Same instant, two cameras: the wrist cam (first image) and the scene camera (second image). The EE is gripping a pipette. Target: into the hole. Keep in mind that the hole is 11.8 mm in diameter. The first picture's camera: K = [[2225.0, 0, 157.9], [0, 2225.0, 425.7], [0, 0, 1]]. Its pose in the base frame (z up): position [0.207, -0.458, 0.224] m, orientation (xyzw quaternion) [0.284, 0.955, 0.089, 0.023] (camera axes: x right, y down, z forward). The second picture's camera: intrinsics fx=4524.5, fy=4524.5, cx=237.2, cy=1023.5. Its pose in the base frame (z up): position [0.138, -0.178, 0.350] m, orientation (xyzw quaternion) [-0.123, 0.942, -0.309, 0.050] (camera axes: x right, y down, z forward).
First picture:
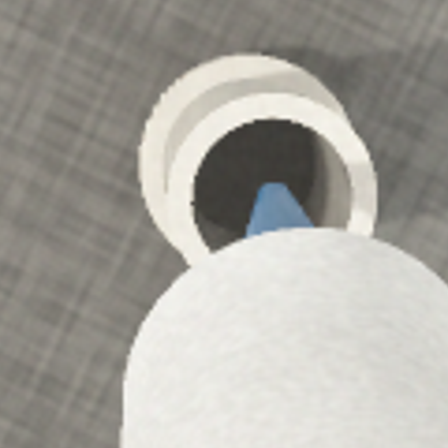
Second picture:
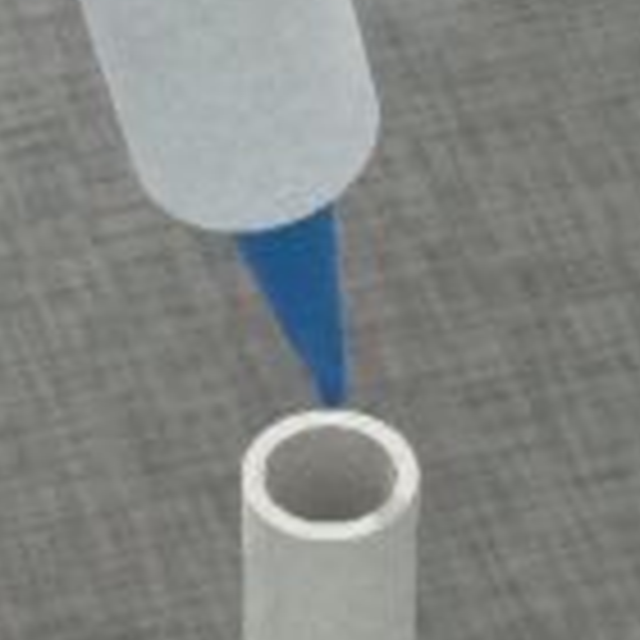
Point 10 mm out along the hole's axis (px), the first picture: x=280, y=211
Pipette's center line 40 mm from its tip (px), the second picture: x=245, y=98
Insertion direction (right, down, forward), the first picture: [-0.01, -0.18, 0.98]
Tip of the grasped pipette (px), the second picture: x=333, y=397
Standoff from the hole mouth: 8.7 mm

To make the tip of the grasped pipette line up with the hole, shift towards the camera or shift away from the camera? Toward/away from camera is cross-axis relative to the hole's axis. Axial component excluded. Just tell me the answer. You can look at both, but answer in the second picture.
Towards
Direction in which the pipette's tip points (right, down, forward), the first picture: [0.00, -0.40, 0.92]
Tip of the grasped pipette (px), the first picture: x=273, y=197
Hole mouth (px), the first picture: x=272, y=199
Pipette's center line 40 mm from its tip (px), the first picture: x=310, y=430
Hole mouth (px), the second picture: x=329, y=474
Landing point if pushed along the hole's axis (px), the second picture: x=333, y=467

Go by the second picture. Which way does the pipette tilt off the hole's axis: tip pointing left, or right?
Right

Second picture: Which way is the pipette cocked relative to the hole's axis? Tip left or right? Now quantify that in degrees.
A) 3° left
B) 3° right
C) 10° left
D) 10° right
D
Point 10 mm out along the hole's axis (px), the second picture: x=329, y=393

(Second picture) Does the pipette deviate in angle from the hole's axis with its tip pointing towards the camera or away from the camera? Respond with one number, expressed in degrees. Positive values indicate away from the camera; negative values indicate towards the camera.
9

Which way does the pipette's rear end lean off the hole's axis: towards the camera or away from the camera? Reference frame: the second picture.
Towards
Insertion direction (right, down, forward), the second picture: [0.02, 0.59, 0.80]
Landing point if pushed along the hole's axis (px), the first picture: x=267, y=187
